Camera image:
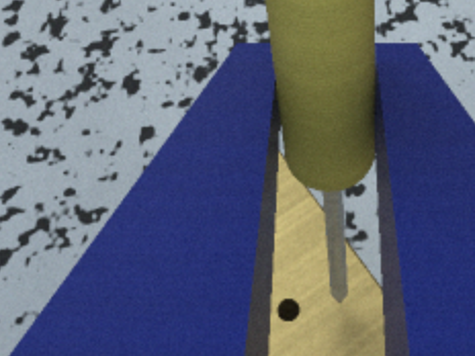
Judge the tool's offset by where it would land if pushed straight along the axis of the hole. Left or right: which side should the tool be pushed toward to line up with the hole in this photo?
left
